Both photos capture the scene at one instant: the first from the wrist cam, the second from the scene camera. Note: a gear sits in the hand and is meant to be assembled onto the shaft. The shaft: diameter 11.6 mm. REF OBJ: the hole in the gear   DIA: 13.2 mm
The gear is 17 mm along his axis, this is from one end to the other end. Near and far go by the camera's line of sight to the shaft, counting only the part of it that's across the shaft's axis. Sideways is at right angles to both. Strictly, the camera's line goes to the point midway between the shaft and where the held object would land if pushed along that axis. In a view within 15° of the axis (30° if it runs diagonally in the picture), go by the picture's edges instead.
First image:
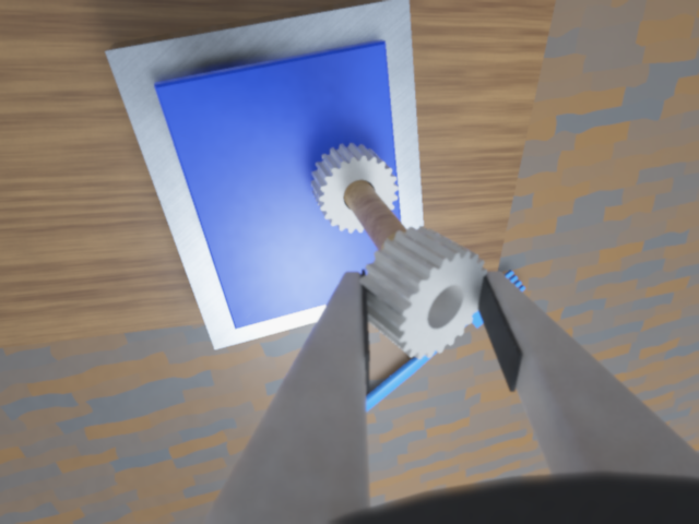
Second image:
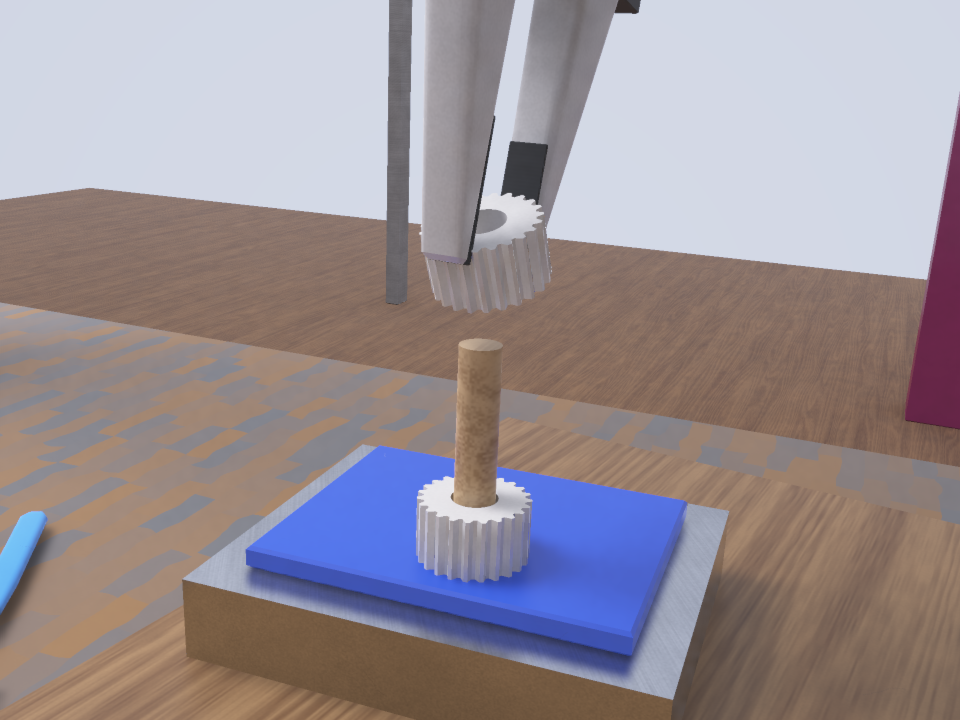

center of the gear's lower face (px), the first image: (401, 277)
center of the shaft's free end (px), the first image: (398, 248)
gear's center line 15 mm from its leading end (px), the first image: (439, 303)
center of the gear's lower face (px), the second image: (491, 280)
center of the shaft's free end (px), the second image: (480, 344)
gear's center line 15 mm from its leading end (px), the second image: (482, 229)
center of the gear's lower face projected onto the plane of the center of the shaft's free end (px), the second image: (489, 340)
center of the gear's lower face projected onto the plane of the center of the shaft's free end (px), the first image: (383, 250)
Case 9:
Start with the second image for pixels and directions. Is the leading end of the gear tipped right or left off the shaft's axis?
right
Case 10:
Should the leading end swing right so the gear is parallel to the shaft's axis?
no
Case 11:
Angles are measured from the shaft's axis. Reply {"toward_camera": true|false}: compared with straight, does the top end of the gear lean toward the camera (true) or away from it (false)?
{"toward_camera": true}
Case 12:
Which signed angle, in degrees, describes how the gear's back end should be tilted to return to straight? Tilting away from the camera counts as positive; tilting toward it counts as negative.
+18°
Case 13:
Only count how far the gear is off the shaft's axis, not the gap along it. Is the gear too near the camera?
No
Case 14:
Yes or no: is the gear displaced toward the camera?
No
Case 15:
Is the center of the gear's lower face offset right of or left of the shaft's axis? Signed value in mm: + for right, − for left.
2
